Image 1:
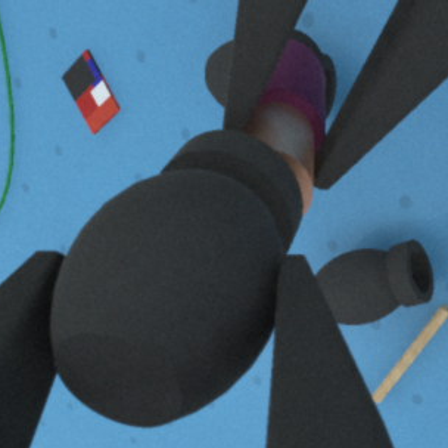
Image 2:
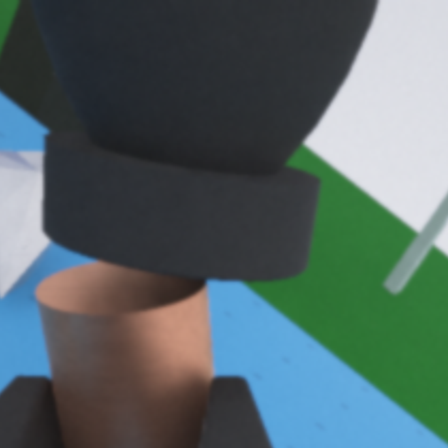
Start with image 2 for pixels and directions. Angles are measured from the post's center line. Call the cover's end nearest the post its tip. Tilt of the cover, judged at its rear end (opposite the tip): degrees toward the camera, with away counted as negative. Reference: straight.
-4°
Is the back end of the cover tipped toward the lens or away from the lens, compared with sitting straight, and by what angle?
Away from the lens, 4°
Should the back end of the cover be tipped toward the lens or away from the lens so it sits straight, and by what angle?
Toward the lens, 4°
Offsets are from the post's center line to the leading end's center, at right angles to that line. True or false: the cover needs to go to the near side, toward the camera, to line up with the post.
True
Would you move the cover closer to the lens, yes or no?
Yes
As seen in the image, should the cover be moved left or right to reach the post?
Left
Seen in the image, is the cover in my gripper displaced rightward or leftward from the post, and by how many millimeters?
Rightward, 5.8 mm
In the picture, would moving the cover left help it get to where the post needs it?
Yes
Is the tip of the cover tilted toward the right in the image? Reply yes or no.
no
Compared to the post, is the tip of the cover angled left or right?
Left.
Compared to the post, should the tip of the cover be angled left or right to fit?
Right.
